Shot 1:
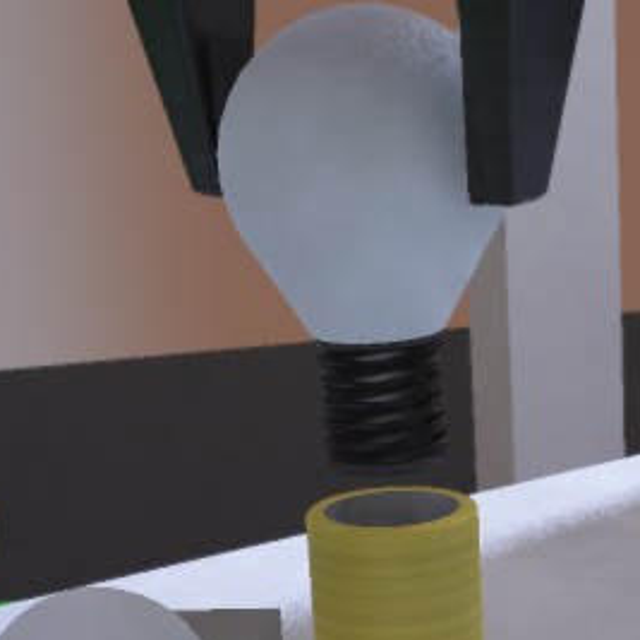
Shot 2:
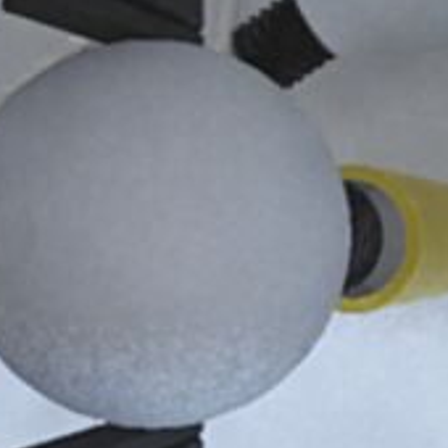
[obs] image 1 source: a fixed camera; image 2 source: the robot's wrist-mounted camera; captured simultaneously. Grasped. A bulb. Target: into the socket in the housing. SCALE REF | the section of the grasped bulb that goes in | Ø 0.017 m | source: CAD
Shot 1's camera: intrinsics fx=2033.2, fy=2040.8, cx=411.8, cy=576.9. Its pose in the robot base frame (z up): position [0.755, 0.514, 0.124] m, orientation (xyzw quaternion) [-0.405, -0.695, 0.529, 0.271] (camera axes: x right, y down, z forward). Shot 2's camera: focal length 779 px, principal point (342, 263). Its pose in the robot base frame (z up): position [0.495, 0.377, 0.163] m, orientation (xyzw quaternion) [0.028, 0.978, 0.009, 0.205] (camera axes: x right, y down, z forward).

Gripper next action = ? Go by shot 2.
It's lined up and straight, so push it straight in.
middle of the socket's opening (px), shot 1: (391, 508)
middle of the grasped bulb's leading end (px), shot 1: (386, 459)
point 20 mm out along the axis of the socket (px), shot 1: (383, 356)
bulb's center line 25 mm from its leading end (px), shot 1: (373, 267)
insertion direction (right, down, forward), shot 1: [0.05, 0.95, 0.29]
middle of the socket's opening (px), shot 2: (349, 239)
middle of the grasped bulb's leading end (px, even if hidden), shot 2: (331, 236)
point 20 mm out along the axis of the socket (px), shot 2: (287, 239)
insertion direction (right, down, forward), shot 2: [0.40, -0.03, 0.92]
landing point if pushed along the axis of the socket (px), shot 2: (349, 237)
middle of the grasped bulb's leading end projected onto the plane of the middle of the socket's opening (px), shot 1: (389, 508)

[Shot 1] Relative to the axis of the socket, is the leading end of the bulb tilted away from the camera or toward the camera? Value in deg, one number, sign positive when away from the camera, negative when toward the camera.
0.7
